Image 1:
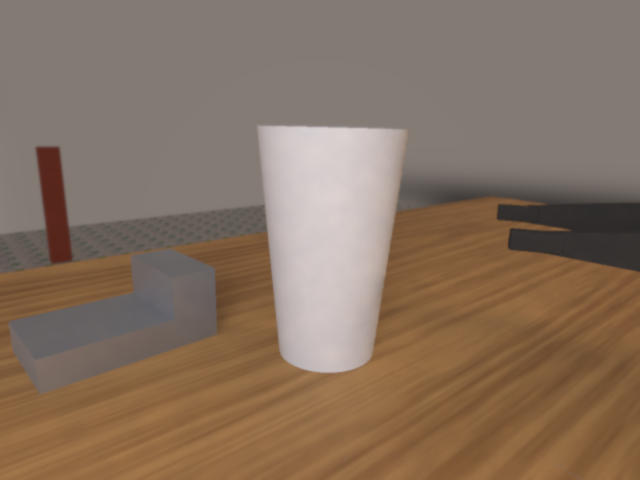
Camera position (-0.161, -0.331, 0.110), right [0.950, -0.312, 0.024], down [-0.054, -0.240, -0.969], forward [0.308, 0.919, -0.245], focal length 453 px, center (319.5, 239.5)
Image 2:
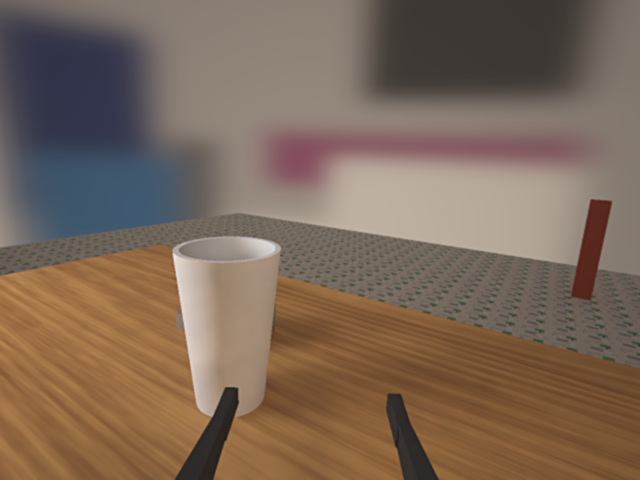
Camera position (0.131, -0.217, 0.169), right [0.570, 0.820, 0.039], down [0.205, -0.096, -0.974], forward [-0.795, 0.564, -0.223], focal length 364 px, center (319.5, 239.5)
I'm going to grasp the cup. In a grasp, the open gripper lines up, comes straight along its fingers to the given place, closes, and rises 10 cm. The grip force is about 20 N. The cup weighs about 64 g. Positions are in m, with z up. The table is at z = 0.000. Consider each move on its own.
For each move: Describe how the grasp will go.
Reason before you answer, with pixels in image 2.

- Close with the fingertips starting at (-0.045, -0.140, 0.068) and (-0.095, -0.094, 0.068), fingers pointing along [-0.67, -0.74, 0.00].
Open fingertips: (247, 337) and (277, 294)
Their height above the table: 0.068 m
Way in: clear.
The fingers overlap it by 0.005 m from their tips.
They meet a corner or a slope.
That's too steep for friction to hold.
Answer: It slips out as the fingers close.

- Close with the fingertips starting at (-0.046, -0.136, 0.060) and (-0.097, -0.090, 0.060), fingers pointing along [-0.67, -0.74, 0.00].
Open fingertips: (253, 346) and (280, 302)
Their height above the table: 0.060 m
Way in: clear.
The fingers overlap it by 0.002 m from their tips.
They only catch its edge, so the first finger pushes it aside.
Answer: A finger catches its edge, and pushes it aside.

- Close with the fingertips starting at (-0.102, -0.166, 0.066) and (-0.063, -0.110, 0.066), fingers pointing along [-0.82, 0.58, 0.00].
Open fingertips: (174, 312) and (278, 316)
Their height above the table: 0.066 m
Way in: clear.
The fingers overlap it by 0.022 m from their tips.
Width at the pads: 0.056 m
Once gripped, the pads press on it about 20° from head-on.
Weight: about 64 g
Center of mass: (229, 326)
The pads can hold that.
Answer: It's held firmly, and lifts cleanly.

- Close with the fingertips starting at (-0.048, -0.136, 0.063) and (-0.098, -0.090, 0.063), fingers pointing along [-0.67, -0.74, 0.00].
Open fingertips: (252, 340) and (279, 297)
Their height above the table: 0.063 m
Way in: clear.
The fingers overlap it by 0.004 m from their tips.
They meet a corner or a slope.
That's too steep for friction to hold.
Answer: It slips out as the fingers close.

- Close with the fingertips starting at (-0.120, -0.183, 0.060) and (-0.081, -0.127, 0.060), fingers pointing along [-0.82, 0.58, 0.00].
Open fingertips: (141, 316) and (242, 320)
Their height above the table: 0.060 m
Way in: a finger hits the cup at (235, 331).
Answer: A finger hits the cup on the way in.
